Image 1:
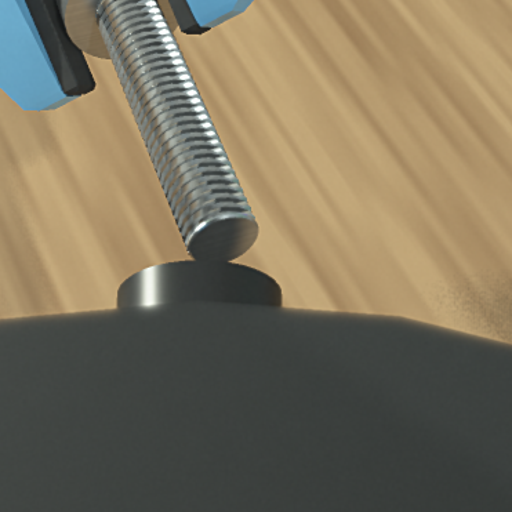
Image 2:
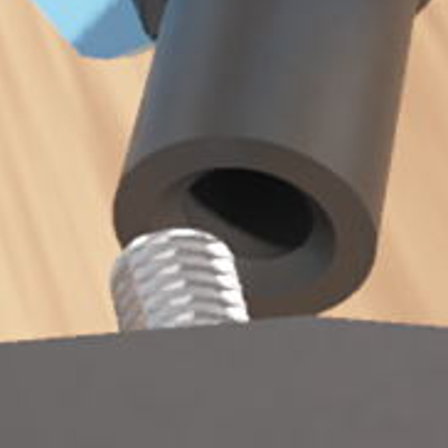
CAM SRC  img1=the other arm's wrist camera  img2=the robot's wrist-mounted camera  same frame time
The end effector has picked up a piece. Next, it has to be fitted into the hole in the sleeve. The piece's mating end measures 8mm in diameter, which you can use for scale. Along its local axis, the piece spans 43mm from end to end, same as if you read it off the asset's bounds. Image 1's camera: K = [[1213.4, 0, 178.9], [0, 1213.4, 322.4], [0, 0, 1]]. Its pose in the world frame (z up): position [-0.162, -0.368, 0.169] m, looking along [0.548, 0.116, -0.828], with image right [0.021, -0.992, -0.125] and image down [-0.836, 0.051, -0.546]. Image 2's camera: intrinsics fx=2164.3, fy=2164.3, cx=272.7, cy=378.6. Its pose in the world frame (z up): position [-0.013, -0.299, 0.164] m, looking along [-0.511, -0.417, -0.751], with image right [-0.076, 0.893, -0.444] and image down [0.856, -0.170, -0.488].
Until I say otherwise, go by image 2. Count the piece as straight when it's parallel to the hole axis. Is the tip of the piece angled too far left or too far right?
Too far left
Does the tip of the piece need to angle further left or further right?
Further right
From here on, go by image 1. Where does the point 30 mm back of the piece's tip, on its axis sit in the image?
(143, 49)
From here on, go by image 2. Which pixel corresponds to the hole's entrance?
(243, 233)
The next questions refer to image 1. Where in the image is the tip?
(224, 241)
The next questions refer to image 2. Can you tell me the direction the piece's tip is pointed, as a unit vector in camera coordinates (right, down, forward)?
[-0.21, -0.76, 0.62]
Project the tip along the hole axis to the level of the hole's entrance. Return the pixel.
(183, 213)
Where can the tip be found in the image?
(170, 269)
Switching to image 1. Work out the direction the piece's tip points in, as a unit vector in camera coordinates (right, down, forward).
[0.29, 0.78, -0.55]
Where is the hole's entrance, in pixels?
(199, 297)
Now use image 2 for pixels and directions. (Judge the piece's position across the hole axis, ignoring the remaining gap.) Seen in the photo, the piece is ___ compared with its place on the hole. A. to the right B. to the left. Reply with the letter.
B
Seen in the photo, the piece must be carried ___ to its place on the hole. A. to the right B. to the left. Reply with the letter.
A
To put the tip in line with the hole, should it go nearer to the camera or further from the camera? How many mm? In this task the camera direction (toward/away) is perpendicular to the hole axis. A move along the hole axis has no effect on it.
Further, 0.6 mm
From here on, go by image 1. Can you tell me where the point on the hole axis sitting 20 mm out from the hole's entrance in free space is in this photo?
(198, 132)
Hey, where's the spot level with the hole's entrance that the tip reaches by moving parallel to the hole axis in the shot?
(224, 283)
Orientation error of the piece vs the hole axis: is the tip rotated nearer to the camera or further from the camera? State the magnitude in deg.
Nearer, 11 deg
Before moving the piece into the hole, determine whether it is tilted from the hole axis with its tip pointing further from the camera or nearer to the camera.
Nearer
